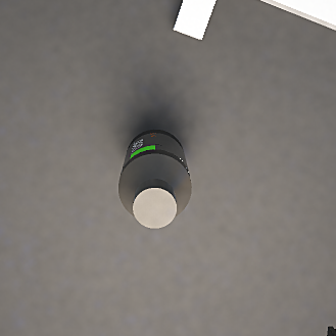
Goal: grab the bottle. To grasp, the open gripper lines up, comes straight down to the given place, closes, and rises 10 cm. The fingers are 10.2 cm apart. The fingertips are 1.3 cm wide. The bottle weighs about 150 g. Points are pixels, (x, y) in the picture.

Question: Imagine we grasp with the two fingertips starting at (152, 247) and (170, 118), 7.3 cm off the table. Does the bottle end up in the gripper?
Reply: Yes
